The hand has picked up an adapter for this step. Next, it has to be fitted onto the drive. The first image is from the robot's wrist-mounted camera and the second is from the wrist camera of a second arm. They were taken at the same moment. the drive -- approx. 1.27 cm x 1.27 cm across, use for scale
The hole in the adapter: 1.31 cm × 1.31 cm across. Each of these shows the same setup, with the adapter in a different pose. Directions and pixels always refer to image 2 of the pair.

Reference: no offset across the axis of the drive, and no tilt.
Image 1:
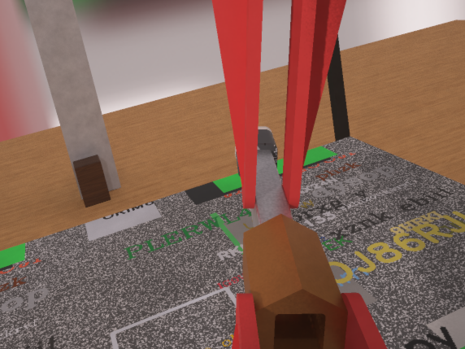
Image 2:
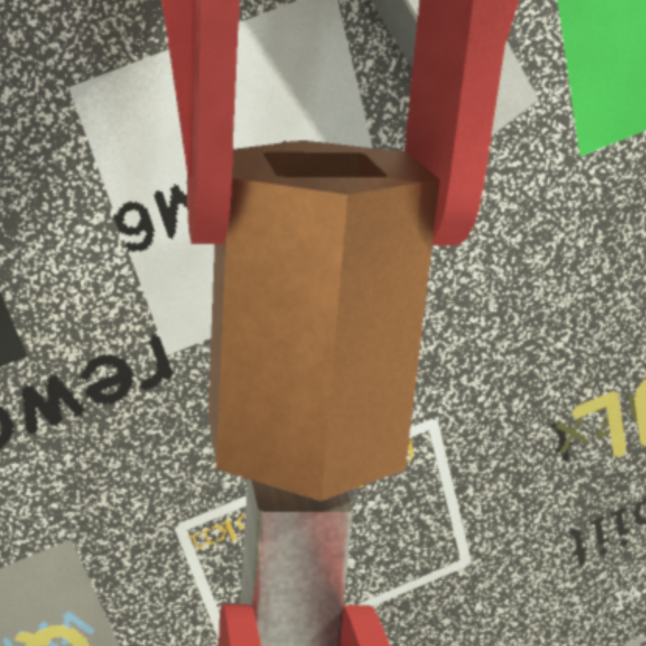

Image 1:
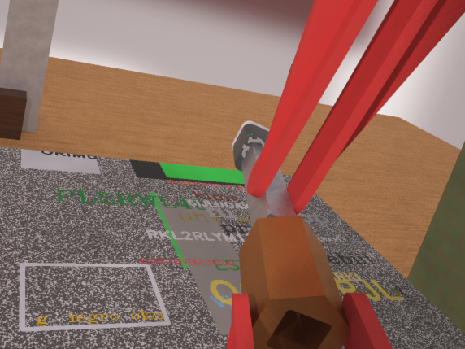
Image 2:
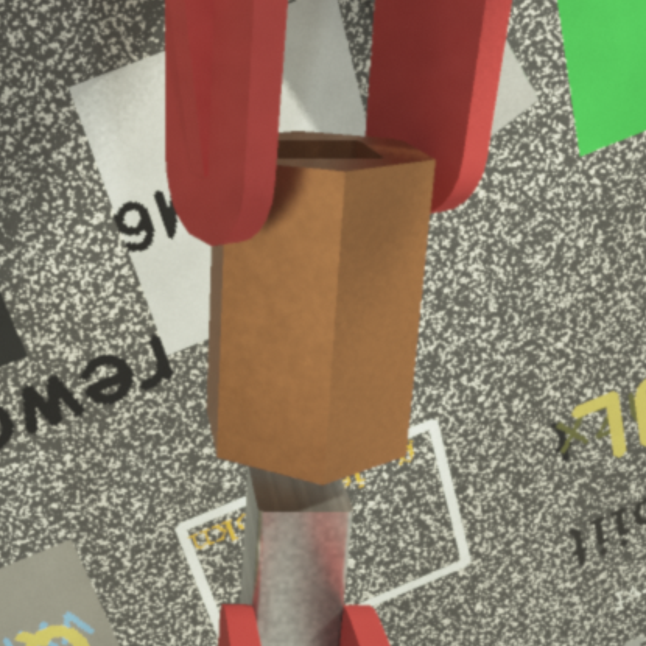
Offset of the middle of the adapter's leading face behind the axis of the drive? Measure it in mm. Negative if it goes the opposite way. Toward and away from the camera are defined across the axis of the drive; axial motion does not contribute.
0
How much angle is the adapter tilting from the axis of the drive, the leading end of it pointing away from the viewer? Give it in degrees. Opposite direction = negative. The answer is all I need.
-2
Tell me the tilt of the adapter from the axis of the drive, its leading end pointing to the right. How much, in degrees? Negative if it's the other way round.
1
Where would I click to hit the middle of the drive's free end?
(298, 485)
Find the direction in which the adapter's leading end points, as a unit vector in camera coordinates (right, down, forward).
[0.00, 0.96, 0.29]

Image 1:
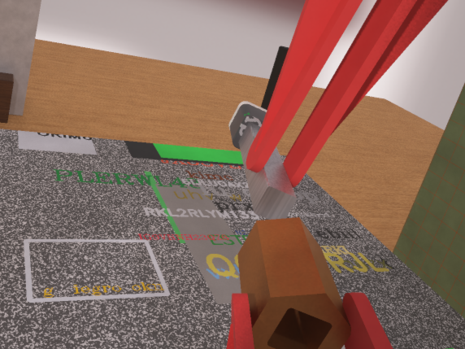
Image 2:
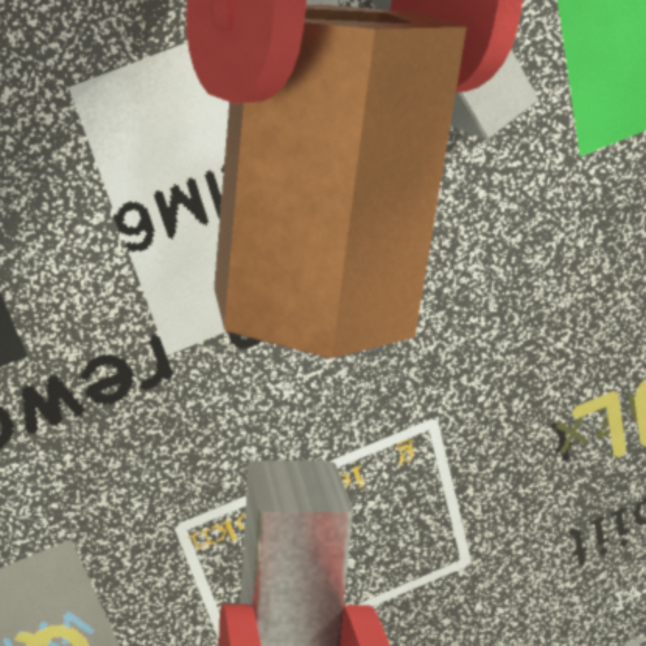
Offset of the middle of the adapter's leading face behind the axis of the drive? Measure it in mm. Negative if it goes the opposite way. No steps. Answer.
4
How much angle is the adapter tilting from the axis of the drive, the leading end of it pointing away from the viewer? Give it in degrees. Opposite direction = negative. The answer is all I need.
0
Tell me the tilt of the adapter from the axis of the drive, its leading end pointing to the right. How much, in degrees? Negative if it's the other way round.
-2
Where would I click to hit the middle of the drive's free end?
(298, 485)
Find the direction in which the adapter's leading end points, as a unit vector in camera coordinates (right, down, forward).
[-0.05, 0.94, 0.35]

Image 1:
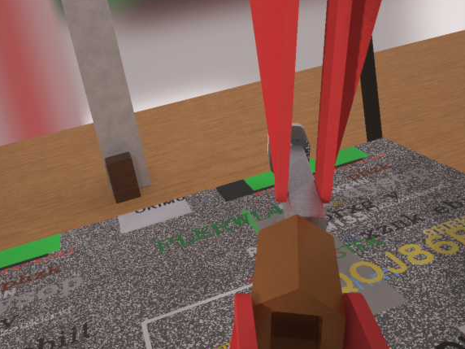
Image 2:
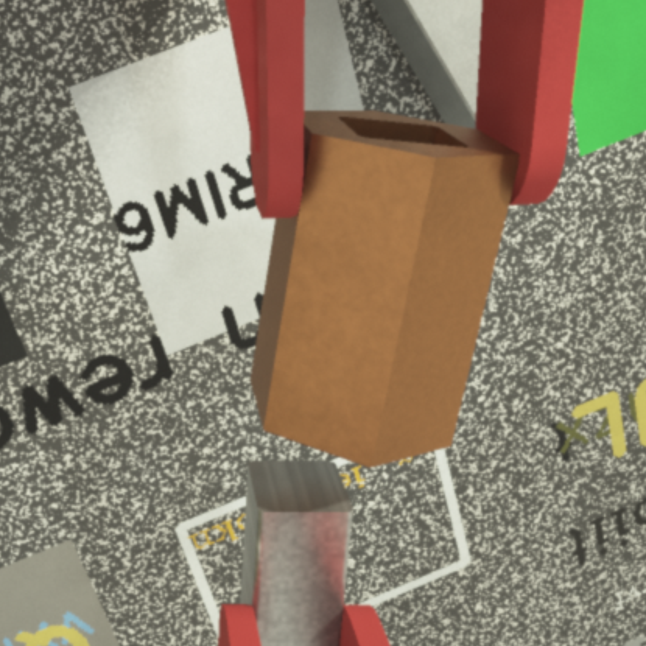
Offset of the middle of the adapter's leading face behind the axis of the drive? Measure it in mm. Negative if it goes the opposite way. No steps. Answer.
2
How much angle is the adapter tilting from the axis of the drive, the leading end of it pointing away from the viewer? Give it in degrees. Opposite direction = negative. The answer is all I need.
-1
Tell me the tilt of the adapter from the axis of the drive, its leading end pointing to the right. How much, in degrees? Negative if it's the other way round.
-5
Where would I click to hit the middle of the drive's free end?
(298, 485)
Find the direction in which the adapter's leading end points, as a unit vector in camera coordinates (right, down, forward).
[-0.10, 0.94, 0.33]
